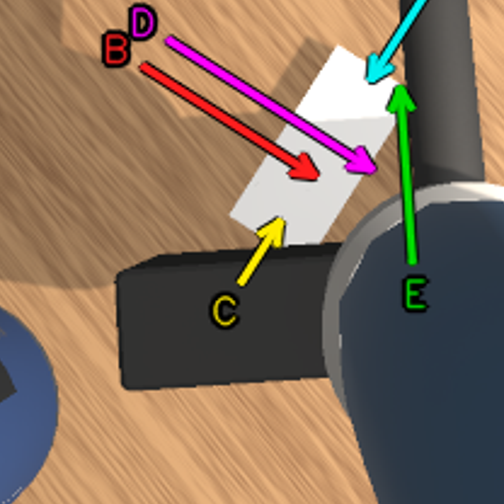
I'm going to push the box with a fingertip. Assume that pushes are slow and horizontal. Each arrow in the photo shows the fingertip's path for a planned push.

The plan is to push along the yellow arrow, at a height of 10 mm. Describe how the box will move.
It slides along with almost no turn.
